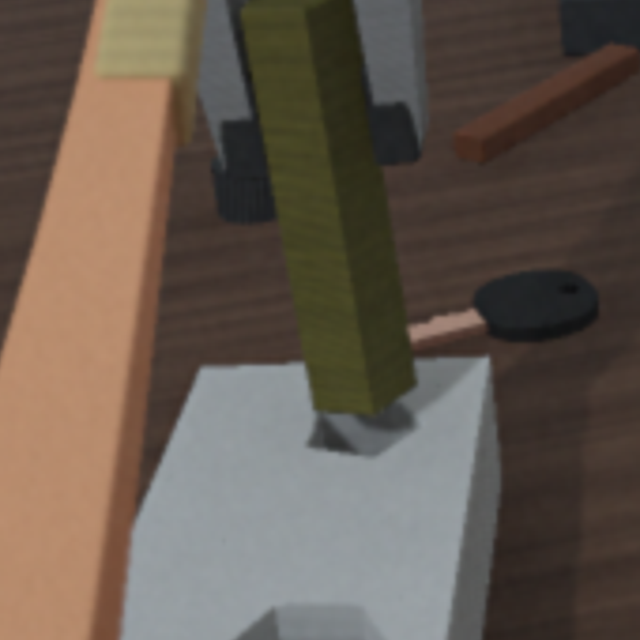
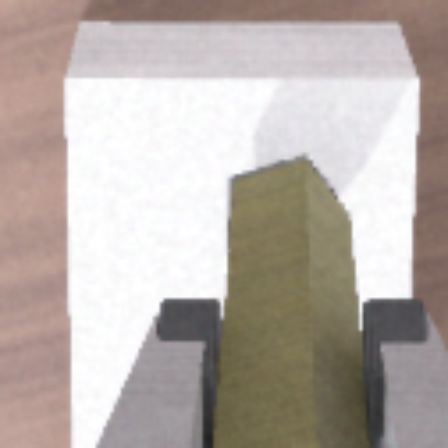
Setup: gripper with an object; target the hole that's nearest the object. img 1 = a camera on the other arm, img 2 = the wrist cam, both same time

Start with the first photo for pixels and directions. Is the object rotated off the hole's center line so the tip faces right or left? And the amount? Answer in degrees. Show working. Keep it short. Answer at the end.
Tip at (363, 393)
50 mm back along its center line: (307, 76)
If it were straight, that would be at (324, 77)
The difference has a component of 16.2 px left
At about 7.21 px/mm, that's 16.2 / 7.21 = 2.2 mm
Its rear end leans asin(2.2 / 50) = 3° that way, so its tip points right
Answer: right, 3 degrees
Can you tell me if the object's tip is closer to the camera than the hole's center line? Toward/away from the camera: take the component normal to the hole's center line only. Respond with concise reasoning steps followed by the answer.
The first photo: tip at (363, 393), hole at (363, 425)
The second photo: tip at (286, 214), hole at (283, 215)
Let g be the gap along the axis, d the offset away from the first photo's camera, and s the offset to the right in the first photo
s ≈ 0.6 mm
In the first photo it looks 4.6 mm out along the axis: 0.86 g + 0.5 d = 4.6
In the second photo it looks 0.0 mm out along the axis: 0.45 g - 0.89 d - 0.08 s = 0.0
Solving: g = 4.2 mm, d = 2.0 mm
Answer: no
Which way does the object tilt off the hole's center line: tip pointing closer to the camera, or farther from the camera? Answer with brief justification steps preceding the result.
Tip at (363, 393)
50 mm back along its center line: (307, 76)
If it were straight, that would be at (324, 77)
The difference has a component of 3.4 px farther from the camera
At about 2.5 px/mm, that's 3.4 / 2.5 = 1.4 mm
Its rear end leans asin(1.4 / 50) = 2° that way, so its tip points closer to the camera
Answer: closer
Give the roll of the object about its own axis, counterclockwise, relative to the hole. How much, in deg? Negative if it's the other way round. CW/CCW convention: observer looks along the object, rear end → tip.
1
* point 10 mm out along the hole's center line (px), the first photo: (355, 365)
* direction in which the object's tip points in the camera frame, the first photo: [0.14, 0.94, 0.31]
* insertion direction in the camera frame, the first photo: [0.09, 0.94, 0.33]
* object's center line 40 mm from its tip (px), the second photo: (286, 384)
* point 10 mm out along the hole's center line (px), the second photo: (287, 251)
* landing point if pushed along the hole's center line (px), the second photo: (285, 200)
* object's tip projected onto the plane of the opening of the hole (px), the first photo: (366, 417)
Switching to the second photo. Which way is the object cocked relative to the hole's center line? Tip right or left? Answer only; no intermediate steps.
right
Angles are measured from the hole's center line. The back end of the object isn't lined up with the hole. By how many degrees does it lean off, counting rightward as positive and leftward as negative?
-3°
